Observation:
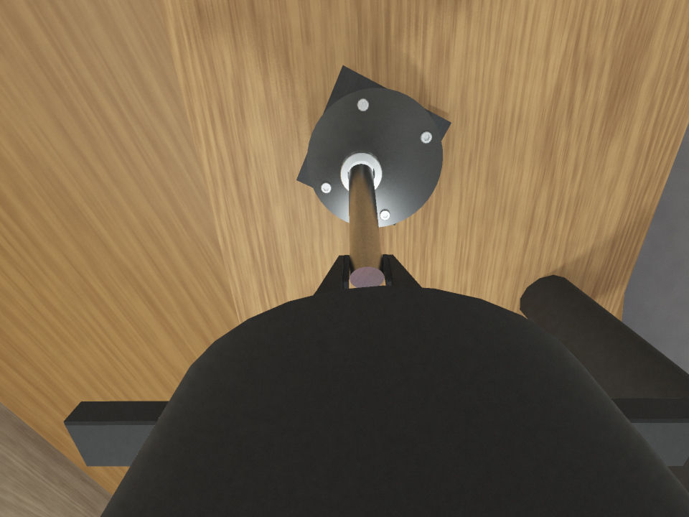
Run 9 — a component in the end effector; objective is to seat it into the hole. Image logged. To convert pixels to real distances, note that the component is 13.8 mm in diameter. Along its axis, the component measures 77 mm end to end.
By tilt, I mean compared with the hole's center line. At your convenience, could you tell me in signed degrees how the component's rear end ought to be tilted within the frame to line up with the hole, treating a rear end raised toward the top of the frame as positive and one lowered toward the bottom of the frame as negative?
+21°
